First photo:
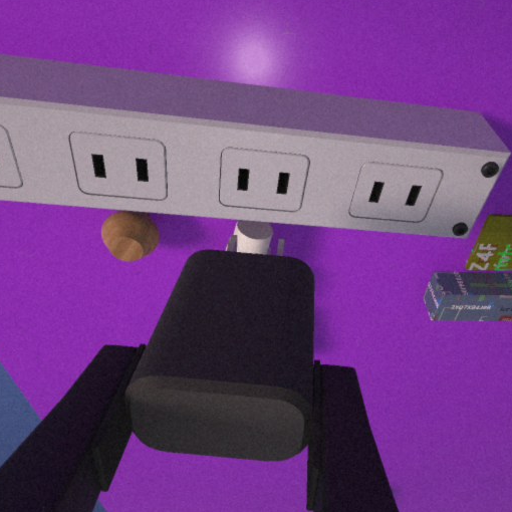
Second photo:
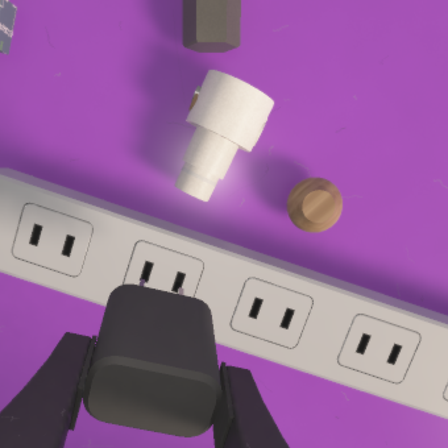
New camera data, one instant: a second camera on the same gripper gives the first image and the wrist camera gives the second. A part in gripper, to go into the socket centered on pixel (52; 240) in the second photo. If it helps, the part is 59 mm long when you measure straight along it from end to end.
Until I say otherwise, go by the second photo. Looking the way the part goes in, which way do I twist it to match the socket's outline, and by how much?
Clockwise, 4°
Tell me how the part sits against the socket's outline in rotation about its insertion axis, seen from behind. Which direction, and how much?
Counterclockwise, 4 degrees
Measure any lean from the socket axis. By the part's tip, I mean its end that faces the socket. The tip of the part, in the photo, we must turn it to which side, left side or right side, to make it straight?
right
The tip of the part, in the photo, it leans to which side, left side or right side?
left
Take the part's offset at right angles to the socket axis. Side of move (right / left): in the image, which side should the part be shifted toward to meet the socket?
Left
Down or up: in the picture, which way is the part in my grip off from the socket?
down
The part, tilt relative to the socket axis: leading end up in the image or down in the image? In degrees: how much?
Up, 12°
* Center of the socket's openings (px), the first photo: (394, 194)
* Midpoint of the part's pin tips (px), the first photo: (257, 246)
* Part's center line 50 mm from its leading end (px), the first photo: (226, 385)
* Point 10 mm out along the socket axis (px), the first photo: (401, 212)
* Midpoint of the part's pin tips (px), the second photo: (159, 291)
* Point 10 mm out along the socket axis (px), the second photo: (43, 243)
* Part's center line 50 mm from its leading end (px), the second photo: (153, 379)
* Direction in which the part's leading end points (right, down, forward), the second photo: [-0.04, -0.39, 0.92]
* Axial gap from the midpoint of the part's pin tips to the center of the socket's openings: 0.0297 m
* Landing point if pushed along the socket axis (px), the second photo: (167, 274)
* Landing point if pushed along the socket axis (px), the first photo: (258, 184)
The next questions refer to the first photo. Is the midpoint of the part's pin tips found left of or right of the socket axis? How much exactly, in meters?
Left, 0.0428 m
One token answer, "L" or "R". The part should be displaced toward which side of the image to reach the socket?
R
